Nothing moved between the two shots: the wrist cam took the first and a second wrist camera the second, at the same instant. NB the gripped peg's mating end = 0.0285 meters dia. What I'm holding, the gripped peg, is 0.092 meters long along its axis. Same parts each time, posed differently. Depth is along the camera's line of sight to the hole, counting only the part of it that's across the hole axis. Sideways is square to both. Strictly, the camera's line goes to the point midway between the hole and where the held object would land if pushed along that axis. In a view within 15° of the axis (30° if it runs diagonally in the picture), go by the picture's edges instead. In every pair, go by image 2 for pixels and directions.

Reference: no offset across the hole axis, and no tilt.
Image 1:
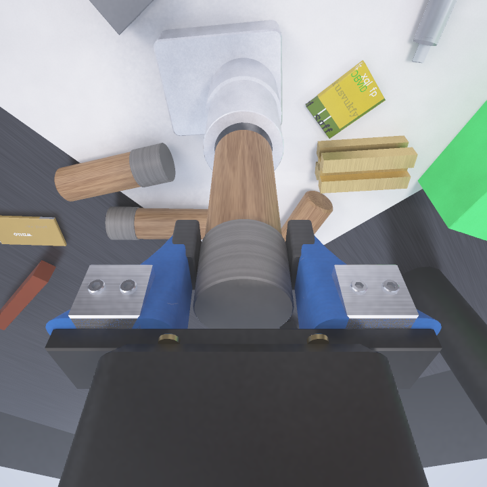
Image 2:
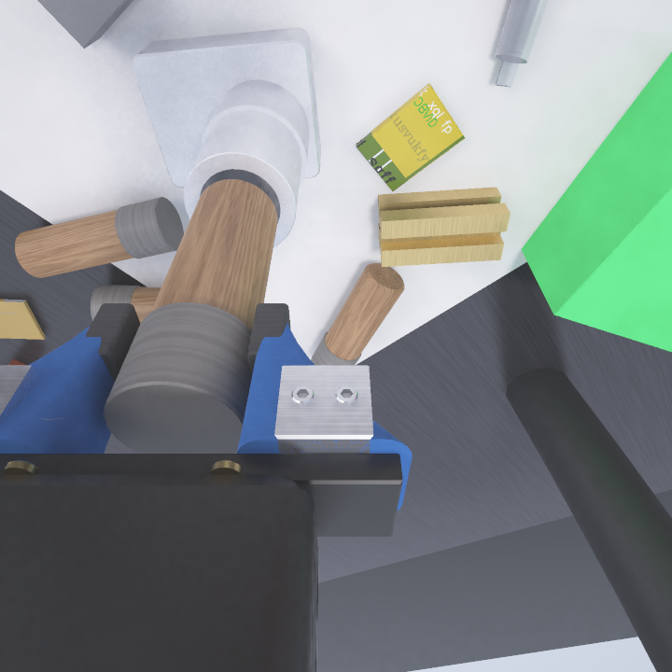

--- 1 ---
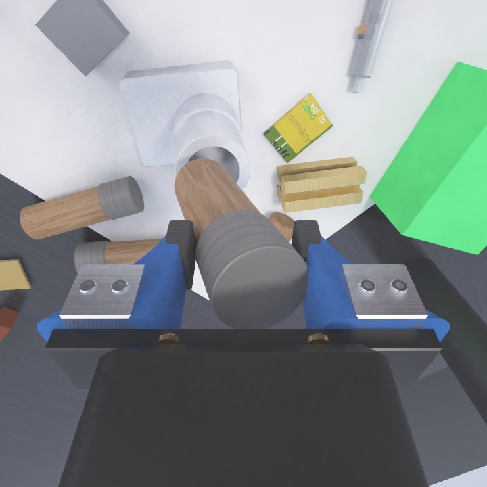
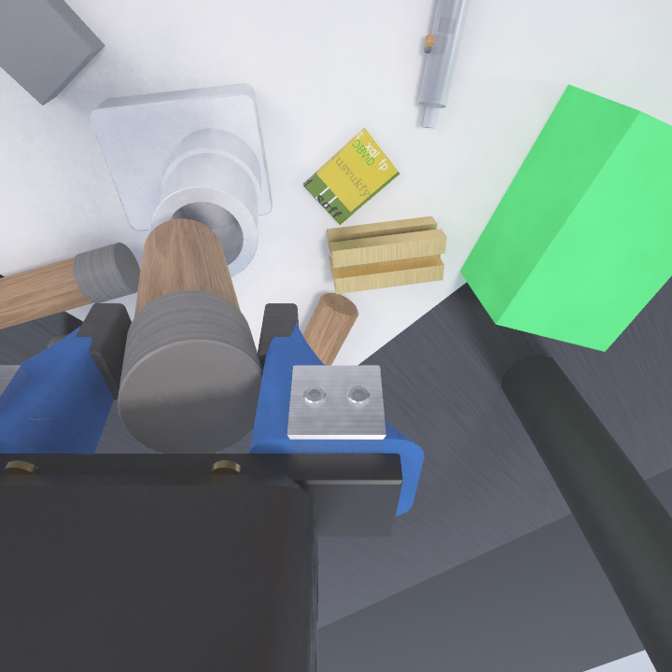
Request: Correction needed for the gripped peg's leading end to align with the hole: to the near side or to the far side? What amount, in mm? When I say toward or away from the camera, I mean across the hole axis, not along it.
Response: 2.6 mm to the near side
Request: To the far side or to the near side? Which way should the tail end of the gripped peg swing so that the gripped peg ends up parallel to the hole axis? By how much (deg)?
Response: 10.2° to the far side
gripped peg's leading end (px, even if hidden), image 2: (184, 254)
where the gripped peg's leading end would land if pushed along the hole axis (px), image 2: (187, 239)

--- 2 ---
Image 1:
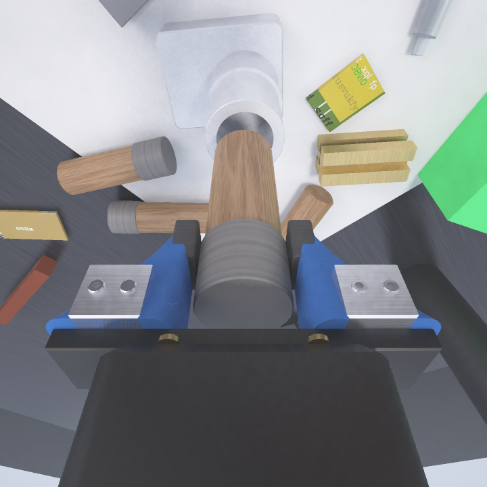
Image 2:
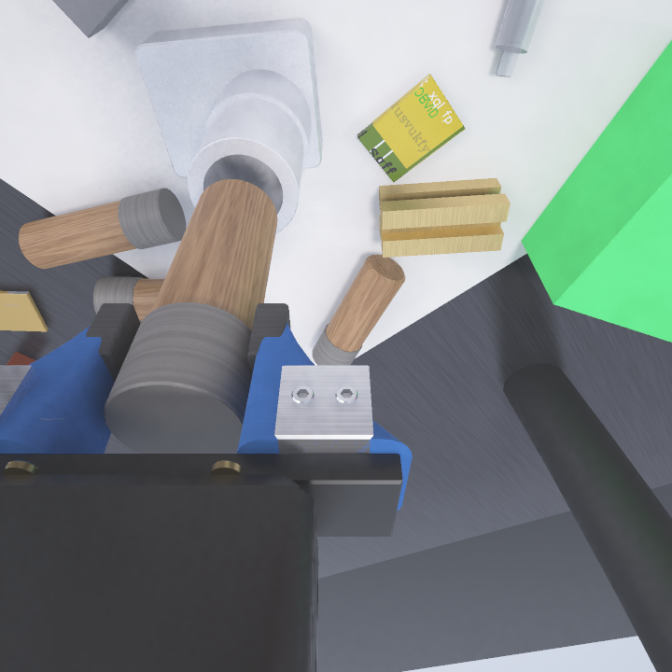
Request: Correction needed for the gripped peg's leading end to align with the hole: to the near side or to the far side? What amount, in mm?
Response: 2.8 mm to the near side
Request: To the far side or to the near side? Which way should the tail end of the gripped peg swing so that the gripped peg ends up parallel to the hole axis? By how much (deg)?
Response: 0.0°
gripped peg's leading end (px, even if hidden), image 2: (238, 213)
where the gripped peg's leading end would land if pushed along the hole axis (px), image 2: (242, 200)

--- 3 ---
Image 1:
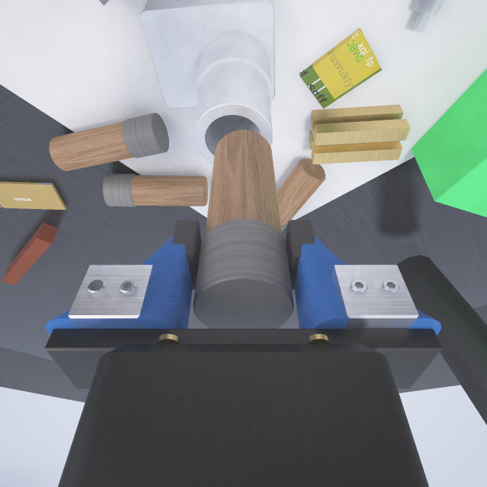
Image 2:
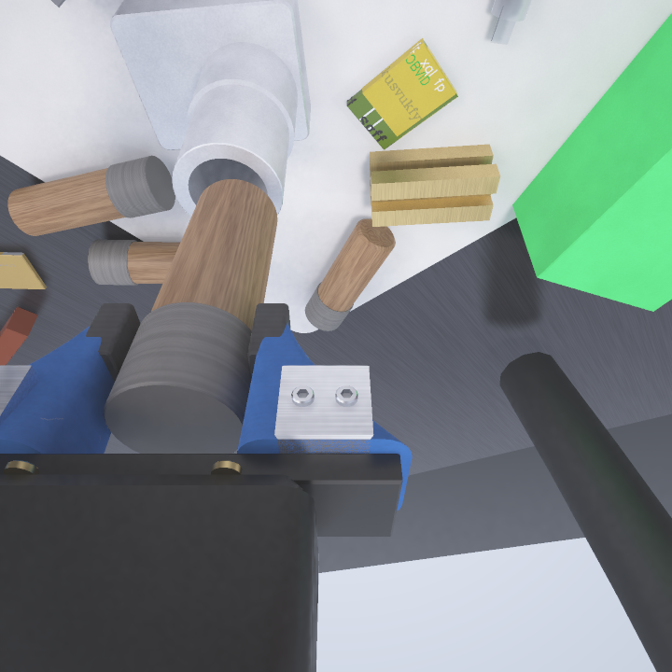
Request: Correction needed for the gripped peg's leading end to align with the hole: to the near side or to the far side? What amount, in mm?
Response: 2.1 mm to the far side
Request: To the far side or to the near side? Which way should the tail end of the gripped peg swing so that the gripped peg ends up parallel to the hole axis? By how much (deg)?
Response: 9.5° to the far side
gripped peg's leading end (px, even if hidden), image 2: (238, 213)
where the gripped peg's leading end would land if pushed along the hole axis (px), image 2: (242, 192)
